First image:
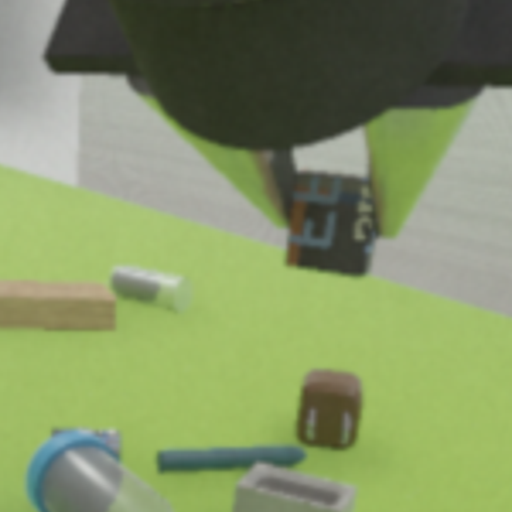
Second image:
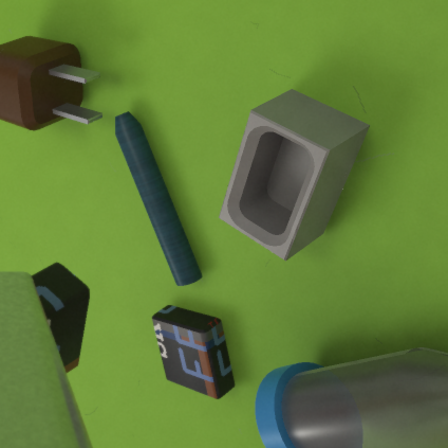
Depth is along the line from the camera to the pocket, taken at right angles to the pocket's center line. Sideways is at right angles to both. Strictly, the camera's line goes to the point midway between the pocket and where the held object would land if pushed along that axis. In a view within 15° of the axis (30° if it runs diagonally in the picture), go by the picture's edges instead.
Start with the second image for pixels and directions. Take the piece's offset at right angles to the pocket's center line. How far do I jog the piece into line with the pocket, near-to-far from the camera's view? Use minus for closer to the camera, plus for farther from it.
-1 mm
